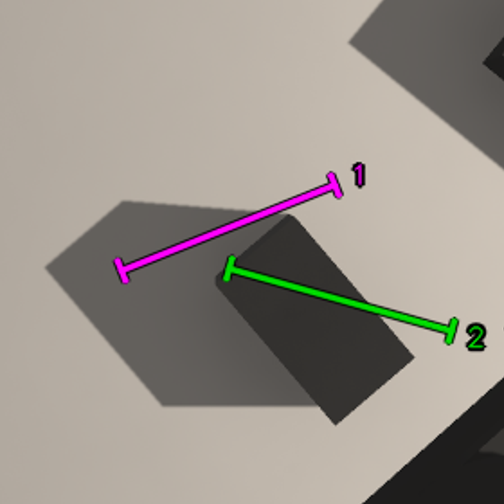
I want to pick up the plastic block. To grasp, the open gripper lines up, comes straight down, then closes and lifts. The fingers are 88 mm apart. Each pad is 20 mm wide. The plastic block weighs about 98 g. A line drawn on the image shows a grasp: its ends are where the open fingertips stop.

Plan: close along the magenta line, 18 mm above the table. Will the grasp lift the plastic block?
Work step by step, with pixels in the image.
Open fingertips: [121, 270] and [334, 185]
Way in: clear.
The fingers overlap it by 24 mm from their tips.
They meet a corner or a slope.
That's too steep for friction to hold.
Answer: No.
